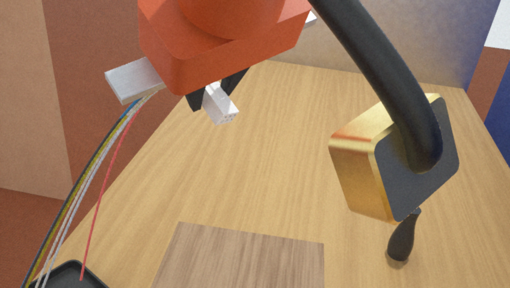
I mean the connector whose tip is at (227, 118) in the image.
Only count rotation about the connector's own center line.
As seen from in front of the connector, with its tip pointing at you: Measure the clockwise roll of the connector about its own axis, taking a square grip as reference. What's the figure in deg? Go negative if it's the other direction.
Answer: 25.5

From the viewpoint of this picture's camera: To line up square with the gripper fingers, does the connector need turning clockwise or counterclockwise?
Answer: Counterclockwise

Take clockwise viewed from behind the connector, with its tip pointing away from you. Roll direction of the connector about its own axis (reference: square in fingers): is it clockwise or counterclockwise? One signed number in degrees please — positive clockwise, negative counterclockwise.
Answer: -25.5

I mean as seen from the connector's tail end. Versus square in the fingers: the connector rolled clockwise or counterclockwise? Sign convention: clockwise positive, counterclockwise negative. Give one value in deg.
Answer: -25.5

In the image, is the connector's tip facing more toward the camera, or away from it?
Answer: Toward
